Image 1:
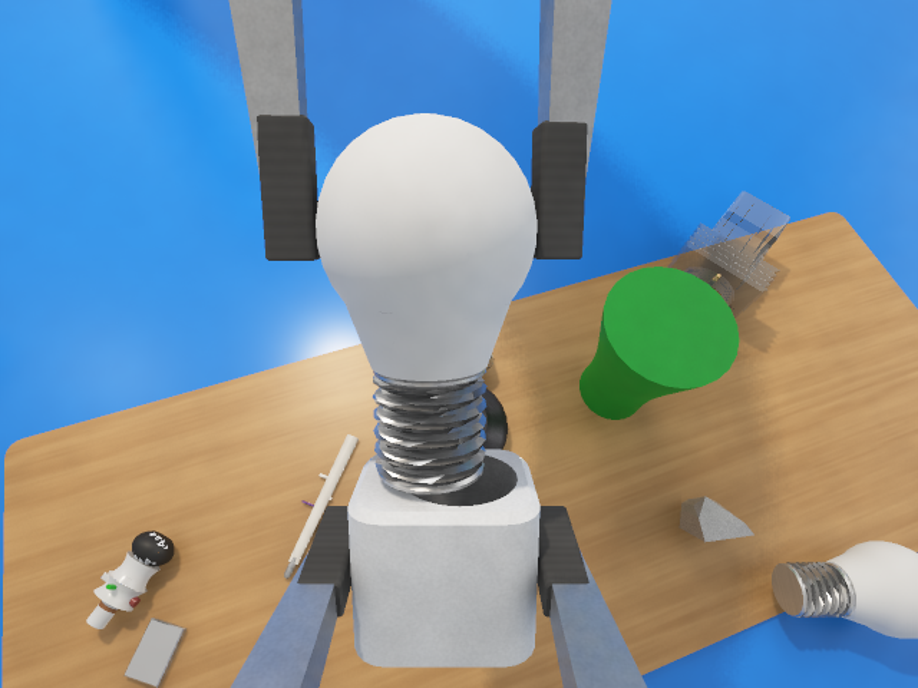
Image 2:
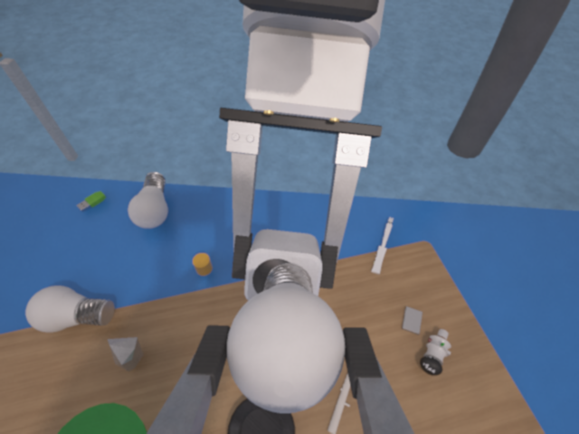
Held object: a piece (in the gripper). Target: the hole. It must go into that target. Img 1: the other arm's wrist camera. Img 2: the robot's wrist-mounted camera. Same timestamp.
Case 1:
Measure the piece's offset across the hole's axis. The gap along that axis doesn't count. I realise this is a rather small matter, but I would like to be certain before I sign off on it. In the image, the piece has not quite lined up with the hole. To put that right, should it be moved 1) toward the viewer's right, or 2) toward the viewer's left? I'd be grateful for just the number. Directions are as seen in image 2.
2

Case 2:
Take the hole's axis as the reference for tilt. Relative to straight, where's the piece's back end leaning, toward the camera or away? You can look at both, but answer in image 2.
It's leaning toward the camera.

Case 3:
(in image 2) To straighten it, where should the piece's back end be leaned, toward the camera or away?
It should be leaned away from the camera.

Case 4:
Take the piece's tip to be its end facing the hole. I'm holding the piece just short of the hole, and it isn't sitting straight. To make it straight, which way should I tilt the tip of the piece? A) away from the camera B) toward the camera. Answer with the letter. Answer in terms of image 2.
B
